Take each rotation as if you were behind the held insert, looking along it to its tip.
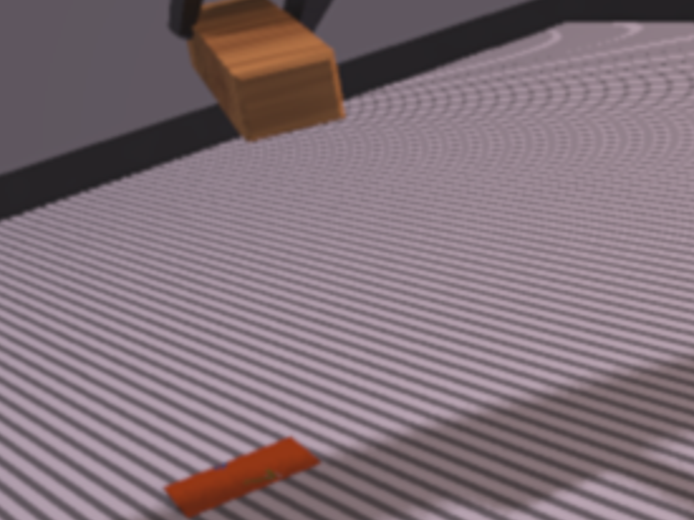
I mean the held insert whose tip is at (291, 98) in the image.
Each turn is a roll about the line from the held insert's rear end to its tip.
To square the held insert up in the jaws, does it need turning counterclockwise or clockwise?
Counterclockwise
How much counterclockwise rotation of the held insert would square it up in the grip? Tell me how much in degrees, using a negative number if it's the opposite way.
27
